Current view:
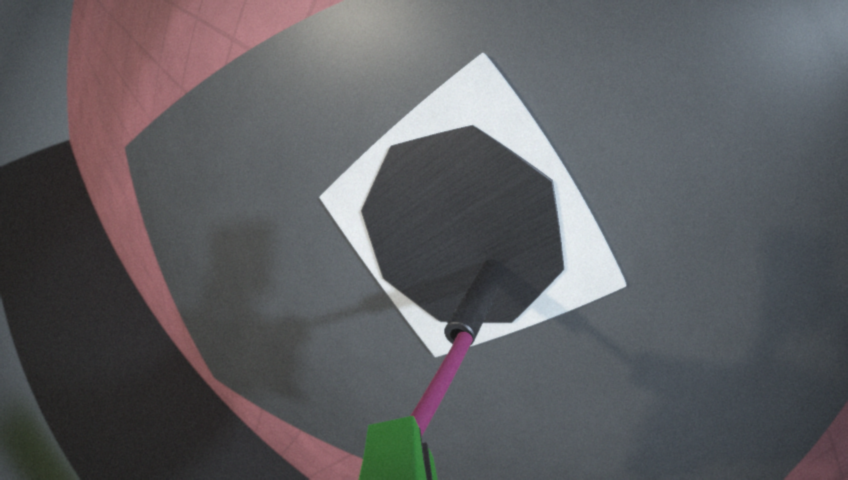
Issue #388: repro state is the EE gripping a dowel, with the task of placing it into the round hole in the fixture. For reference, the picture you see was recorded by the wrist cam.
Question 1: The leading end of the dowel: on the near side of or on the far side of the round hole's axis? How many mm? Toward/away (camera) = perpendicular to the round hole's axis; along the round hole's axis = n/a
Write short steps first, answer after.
Tip at (465, 338), round hole at (458, 335)
Gap along the axis ≈ 1.1 mm
Pushed straight in, it lands at (466, 335)
Its miss has a component of 3.5 px to the near side
Scale that way ≈ 2.54 px/mm
Offset = 3.5 / 2.54 = 1.4 mm
So: Near side, 1.4 mm

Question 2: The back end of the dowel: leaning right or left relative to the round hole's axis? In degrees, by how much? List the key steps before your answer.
Tip at (465, 338)
30 mm back along its center line: (419, 419)
If it were straight, that would be at (419, 419)
The difference has a component of 0.0 px left
At about 4.56 px/mm, that's 0.0 / 4.56 = 0.0 mm
Its back end leans asin(0.0 / 30) = 0° that way
So: 0°

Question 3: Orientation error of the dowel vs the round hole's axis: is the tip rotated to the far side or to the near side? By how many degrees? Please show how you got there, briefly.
If it were straight, the dowel would be seen about 44° from end-on
It's seen about 44° from end-on
Its back end leans 44 - 44 = 0°
So: 0°

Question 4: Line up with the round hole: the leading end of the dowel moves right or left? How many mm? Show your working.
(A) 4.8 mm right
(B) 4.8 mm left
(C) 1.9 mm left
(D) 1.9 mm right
Tip at (465, 338), round hole at (458, 335)
Gap along the axis ≈ 1.1 mm
Pushed straight in, it lands at (466, 335)
Its miss has a component of 6.5 px right
Scale that way ≈ 3.48 px/mm
Offset = 6.5 / 3.48 = 1.9 mm
So: C
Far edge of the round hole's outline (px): (455, 341)
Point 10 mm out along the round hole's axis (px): (446, 358)
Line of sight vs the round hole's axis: 44°
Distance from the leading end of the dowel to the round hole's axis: 2.3 mm
